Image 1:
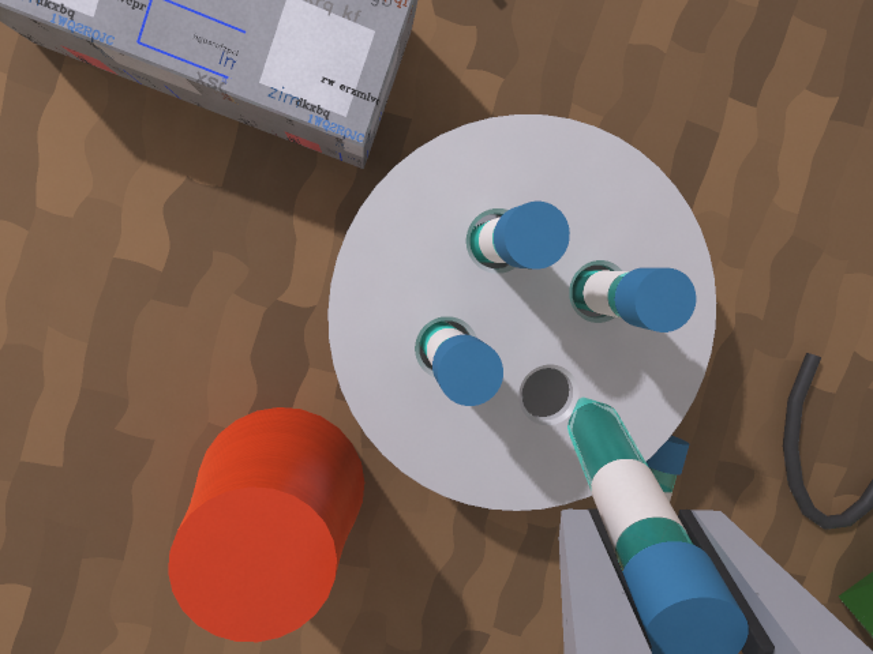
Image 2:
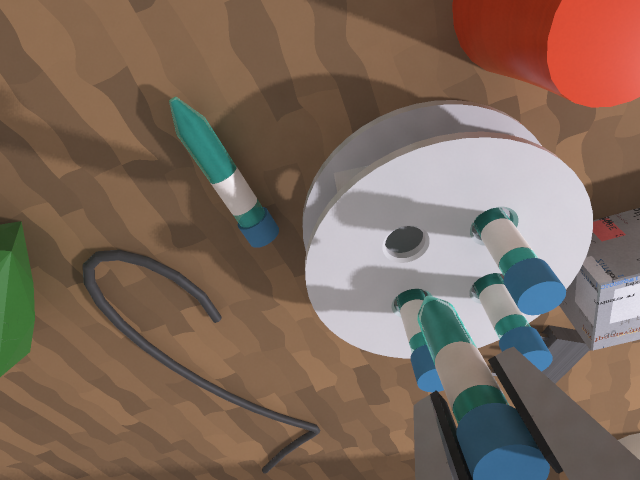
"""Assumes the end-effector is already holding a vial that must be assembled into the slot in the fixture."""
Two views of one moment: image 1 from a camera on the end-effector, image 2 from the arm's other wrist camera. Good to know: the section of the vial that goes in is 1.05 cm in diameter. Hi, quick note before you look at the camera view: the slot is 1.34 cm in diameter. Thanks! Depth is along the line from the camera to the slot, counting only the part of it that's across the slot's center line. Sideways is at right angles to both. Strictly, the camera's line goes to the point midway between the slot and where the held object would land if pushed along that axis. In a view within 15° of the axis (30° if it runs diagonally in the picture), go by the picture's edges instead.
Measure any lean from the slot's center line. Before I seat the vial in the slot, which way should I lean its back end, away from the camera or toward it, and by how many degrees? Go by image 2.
Away from the camera, by 16 degrees.
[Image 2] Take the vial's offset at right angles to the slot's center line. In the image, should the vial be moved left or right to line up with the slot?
Left
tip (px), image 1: (583, 402)
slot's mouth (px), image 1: (549, 395)
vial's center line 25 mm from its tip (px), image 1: (616, 472)
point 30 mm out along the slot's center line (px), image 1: (595, 428)
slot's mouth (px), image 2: (406, 244)
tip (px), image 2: (428, 299)
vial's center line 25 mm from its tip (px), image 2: (453, 351)
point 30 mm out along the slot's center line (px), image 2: (430, 312)
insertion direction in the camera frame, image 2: [-0.07, -0.61, 0.79]
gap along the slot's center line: 22.4 mm
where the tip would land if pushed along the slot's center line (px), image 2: (410, 251)
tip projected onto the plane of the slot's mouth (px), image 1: (550, 381)
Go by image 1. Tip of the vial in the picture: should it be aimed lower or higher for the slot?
lower
